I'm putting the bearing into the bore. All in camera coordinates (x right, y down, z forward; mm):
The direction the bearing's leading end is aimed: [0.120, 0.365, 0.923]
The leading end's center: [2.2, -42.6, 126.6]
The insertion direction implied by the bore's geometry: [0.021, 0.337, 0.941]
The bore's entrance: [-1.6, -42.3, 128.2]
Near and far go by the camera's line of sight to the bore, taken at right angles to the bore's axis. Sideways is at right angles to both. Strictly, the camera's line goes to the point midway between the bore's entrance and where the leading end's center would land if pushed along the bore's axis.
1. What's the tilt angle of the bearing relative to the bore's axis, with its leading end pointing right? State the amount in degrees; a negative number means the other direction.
6
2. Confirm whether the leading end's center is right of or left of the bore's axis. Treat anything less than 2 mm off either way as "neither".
right
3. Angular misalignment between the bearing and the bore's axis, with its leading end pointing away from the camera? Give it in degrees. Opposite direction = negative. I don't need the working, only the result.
-2
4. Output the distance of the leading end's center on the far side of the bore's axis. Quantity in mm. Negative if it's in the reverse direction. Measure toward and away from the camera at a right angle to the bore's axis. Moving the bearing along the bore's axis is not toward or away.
0
